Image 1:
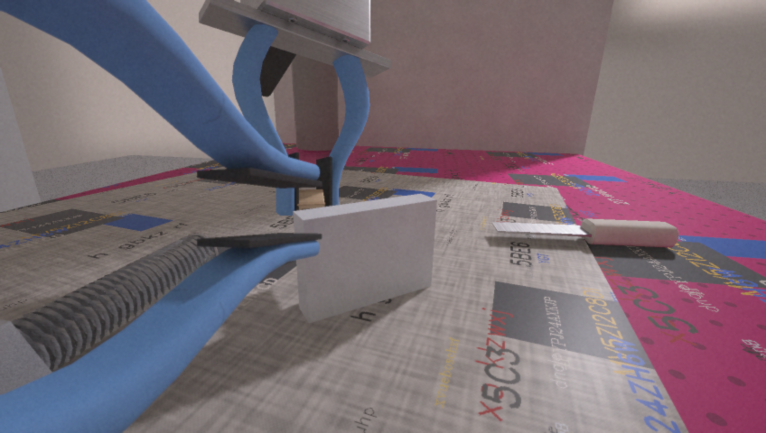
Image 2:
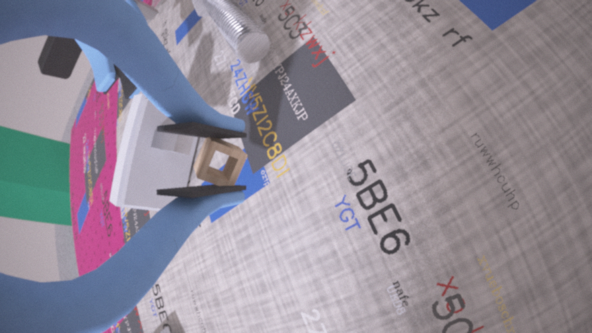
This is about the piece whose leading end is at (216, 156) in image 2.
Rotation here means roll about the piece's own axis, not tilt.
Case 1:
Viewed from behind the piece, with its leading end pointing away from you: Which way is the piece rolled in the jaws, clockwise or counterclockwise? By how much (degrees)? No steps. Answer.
Clockwise, 20 degrees

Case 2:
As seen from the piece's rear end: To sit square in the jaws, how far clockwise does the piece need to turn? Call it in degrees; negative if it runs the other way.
-20

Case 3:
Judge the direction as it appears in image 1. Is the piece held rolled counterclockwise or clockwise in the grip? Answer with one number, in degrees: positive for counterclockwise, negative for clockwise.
20

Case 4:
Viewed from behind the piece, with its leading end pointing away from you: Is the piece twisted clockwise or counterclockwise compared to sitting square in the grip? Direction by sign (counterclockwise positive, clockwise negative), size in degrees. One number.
-20
